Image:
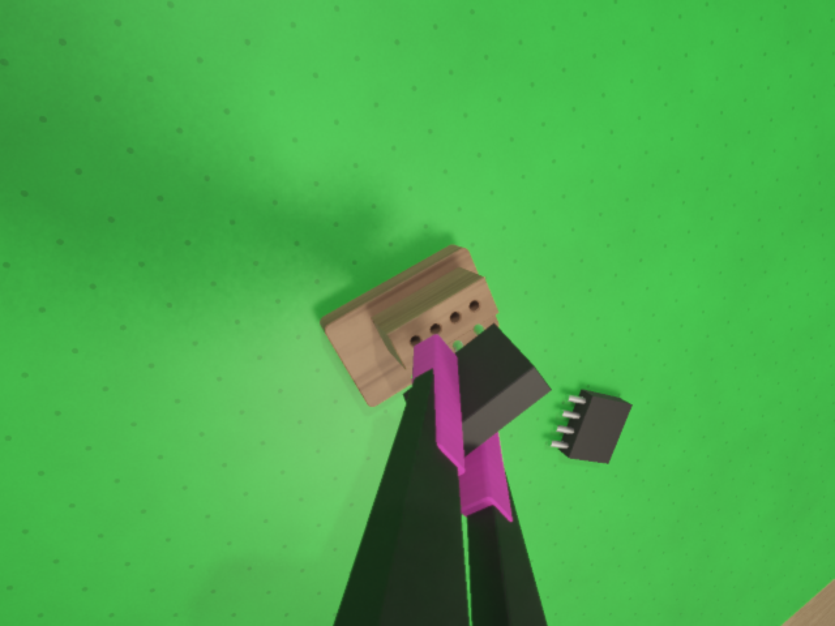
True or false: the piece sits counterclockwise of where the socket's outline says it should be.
True.
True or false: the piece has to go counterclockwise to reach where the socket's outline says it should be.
False.
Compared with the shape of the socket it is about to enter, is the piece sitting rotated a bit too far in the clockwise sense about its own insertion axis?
No
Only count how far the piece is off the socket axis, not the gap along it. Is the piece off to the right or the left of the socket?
It's off to the left.
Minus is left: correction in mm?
7.1 mm
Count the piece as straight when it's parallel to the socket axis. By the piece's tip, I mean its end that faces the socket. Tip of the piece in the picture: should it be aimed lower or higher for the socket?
lower
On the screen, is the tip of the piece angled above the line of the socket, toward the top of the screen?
Yes
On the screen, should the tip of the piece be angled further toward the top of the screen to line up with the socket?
No
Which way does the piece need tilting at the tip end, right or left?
Left
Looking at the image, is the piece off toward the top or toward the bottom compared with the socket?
It's off toward the bottom of the image.
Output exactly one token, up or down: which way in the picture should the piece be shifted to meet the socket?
up
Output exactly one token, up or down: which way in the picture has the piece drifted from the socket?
down
